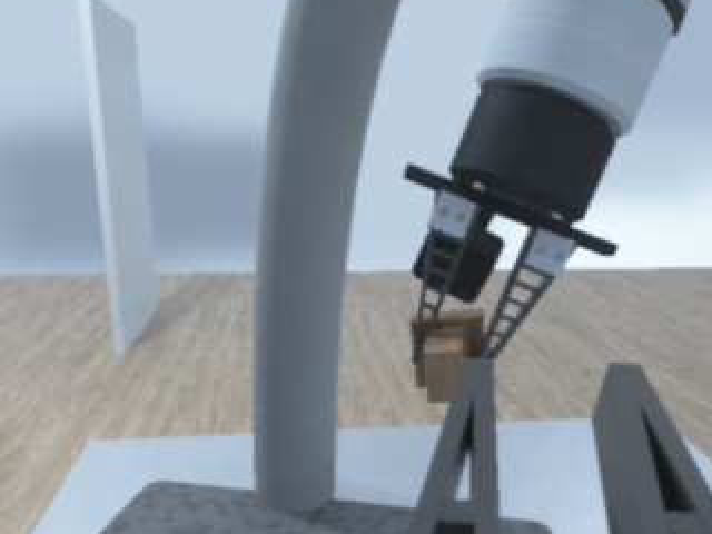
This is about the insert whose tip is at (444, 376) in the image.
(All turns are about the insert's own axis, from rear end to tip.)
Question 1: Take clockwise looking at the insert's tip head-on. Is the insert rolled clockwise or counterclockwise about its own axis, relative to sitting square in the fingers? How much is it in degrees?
27° counterclockwise
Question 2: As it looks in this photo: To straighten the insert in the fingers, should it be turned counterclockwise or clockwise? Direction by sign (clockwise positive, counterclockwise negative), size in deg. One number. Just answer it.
27
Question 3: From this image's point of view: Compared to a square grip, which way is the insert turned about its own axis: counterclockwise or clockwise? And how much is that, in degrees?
27° counterclockwise
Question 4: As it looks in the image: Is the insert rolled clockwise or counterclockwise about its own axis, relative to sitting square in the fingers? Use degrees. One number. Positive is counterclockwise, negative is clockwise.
27
